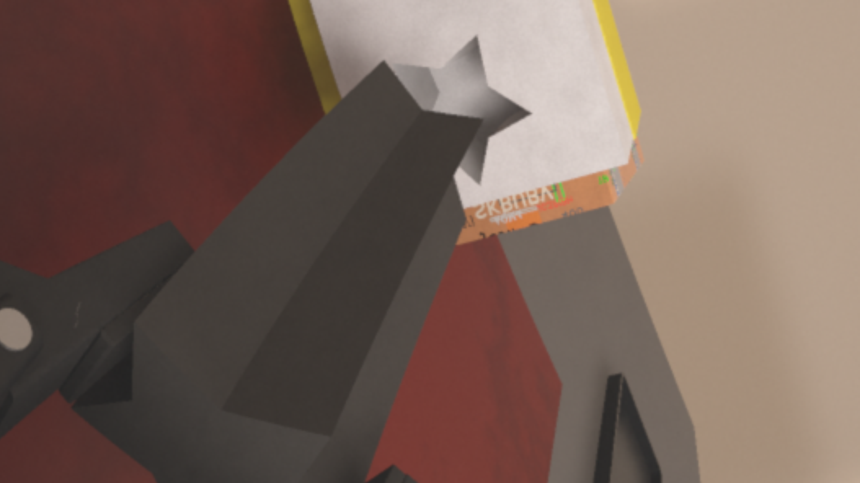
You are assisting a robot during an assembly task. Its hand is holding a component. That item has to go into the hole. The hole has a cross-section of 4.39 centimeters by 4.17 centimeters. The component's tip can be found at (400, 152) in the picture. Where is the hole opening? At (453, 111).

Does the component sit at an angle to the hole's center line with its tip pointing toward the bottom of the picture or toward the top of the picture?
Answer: up
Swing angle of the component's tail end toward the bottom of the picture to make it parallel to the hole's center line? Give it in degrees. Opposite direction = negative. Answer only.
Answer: -8.8
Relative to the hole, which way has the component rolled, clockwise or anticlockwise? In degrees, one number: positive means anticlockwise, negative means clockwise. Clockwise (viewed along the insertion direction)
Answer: 22.8
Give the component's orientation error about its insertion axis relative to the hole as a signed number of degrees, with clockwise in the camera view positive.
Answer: -22.8°
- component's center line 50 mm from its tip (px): (321, 268)
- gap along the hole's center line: 41.8 mm
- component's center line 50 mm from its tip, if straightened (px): (304, 229)
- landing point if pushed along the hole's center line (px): (450, 113)
